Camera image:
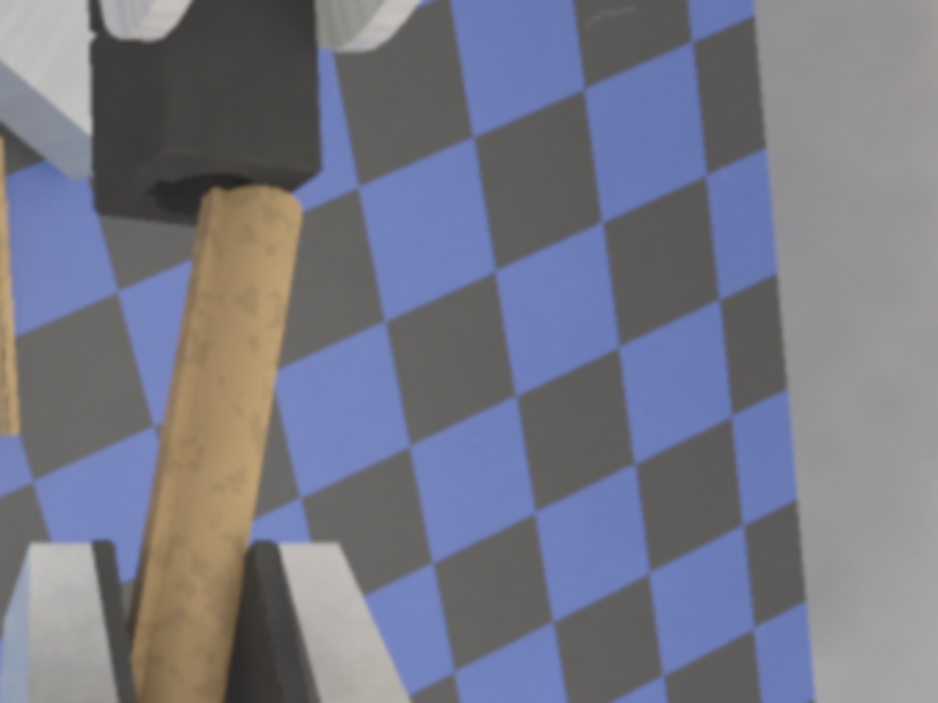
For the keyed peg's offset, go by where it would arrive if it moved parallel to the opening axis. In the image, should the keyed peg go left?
Yes
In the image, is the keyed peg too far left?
No
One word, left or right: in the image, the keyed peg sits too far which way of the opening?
right
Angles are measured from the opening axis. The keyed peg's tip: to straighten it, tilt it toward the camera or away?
Toward, by 10°.
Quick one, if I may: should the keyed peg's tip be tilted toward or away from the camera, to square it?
Toward
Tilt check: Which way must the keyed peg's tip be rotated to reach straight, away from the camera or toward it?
The tip must be rotated 10° toward the camera.
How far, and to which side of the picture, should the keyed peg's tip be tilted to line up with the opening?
10° to the left
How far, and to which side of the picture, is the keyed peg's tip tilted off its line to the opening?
10° to the right
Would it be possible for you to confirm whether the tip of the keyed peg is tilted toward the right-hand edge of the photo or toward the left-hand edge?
It is tilted toward the right-hand edge.
